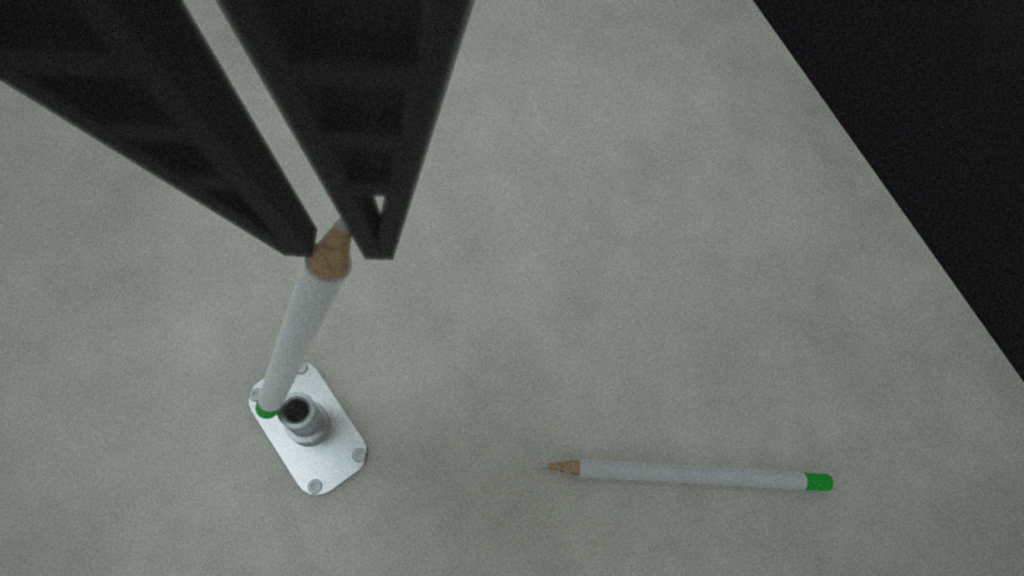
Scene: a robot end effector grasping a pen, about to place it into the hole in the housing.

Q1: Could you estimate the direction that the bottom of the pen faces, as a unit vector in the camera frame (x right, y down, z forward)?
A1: [-0.42, 0.37, 0.83]
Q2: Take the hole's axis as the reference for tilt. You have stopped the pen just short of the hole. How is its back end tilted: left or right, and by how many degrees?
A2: Right, 15°
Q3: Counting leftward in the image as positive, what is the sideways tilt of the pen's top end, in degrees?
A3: -15°
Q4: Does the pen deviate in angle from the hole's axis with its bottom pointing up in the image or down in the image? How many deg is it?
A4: Down, 2°
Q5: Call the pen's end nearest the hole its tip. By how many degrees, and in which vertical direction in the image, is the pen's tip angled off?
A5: 2° down
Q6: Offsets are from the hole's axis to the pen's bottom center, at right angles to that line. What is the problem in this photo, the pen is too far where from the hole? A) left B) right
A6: A
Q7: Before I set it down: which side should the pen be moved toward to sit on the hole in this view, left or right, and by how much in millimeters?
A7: Right, 8.2 millimeters
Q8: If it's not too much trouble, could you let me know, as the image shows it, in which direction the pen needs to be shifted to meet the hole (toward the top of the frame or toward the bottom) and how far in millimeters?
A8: Toward the top of the frame, 1.3 mm
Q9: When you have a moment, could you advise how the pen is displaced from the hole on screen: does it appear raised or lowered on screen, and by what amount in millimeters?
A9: Lowered, 1.3 mm
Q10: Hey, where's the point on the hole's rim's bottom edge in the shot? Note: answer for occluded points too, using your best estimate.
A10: [294, 421]
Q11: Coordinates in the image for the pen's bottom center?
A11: [267, 408]
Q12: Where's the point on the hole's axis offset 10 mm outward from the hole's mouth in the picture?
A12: [291, 405]
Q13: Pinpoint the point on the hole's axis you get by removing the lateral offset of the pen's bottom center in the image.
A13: [291, 405]
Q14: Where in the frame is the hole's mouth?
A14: [295, 409]
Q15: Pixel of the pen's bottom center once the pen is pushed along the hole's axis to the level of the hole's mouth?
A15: [272, 412]
